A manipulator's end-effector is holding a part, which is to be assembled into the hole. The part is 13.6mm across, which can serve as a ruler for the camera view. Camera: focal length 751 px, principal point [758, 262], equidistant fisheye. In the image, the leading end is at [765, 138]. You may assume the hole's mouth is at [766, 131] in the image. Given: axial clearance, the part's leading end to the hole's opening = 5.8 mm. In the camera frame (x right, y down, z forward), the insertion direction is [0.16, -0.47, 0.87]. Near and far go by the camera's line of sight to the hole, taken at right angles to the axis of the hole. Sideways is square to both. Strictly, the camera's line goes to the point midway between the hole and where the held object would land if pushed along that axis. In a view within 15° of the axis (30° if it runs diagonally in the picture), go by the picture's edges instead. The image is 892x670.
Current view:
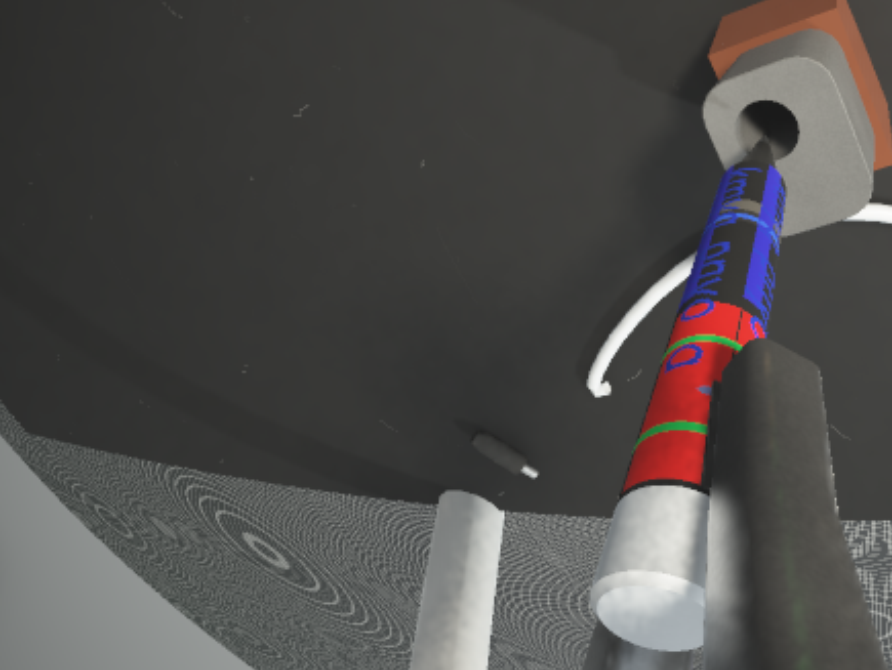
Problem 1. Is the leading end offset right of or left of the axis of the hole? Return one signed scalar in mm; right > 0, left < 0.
0.3

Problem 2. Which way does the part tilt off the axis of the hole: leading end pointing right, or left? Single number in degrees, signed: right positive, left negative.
-4

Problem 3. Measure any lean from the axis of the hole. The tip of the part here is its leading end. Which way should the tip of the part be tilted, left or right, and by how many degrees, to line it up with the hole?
Right, 4 degrees
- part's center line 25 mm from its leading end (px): [755, 179]
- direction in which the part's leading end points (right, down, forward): [0.09, -0.49, 0.87]
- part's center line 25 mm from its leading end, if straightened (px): [747, 177]
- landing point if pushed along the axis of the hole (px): [768, 130]
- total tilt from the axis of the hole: 4 deg
